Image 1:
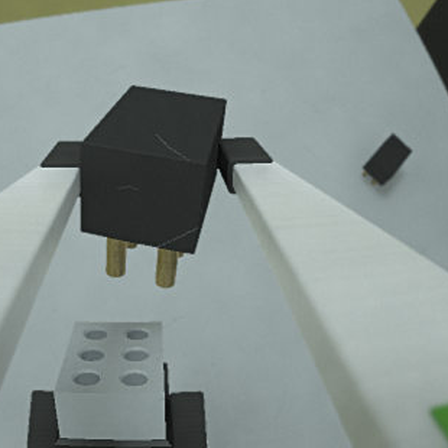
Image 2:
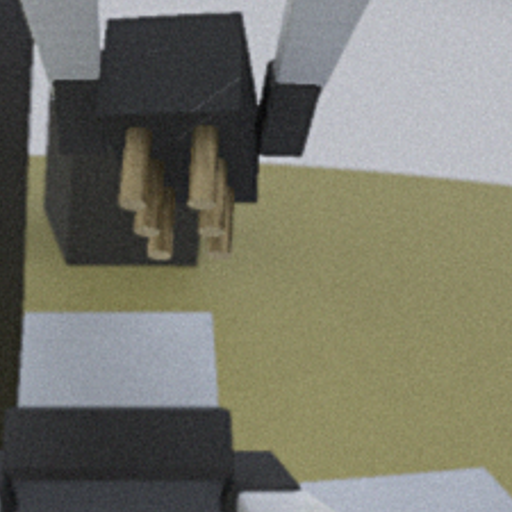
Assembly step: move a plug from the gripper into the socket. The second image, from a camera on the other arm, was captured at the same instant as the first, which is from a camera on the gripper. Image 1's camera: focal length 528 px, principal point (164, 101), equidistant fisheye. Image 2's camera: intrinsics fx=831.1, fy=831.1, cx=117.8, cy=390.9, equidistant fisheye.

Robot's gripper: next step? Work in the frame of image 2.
Tilt the plug's tail end 6° left and 17° farther from the camera, pivoting on its leading end. Turn it 13° counterclockwise, as seen from its tail end. Shift the plug 11.1 mm left and 0.9 mm closer to the camera. Then slide it straight in.
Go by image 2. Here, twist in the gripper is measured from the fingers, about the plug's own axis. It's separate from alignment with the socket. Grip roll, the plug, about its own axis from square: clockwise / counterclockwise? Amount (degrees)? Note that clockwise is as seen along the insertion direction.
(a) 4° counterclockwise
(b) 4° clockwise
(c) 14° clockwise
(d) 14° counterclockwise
c
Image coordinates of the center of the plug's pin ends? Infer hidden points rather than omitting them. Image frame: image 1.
(152, 248)
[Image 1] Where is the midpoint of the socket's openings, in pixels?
(113, 353)
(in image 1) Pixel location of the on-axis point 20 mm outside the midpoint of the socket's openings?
(110, 288)
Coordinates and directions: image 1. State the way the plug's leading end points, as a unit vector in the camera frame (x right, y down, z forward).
[-0.08, 0.93, 0.35]
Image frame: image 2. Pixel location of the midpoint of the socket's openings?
(118, 379)
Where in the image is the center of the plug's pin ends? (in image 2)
(178, 231)
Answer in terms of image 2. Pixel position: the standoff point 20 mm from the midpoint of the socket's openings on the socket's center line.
(118, 279)
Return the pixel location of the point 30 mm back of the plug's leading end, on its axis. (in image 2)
(188, 93)
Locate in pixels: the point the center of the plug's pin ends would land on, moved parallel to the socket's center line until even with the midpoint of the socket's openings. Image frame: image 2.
(186, 380)
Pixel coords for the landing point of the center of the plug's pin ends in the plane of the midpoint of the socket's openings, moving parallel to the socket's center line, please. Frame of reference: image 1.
(154, 353)
